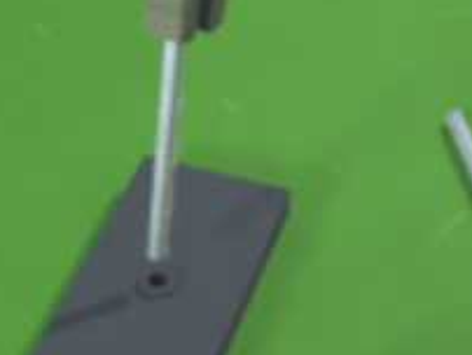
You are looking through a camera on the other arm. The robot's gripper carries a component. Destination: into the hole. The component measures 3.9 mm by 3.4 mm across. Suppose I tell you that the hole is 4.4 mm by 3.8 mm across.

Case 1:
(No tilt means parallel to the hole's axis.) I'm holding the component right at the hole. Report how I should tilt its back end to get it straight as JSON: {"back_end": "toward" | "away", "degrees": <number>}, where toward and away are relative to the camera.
{"back_end": "toward", "degrees": 17}

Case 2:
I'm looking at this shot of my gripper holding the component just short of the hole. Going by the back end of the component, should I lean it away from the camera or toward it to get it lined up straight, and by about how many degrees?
Toward the camera, 17°

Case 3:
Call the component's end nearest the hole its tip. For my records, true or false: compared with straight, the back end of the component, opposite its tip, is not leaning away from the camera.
False

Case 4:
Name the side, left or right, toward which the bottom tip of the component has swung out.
left

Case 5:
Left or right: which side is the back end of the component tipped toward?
Right

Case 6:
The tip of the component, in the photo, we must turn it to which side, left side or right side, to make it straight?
right
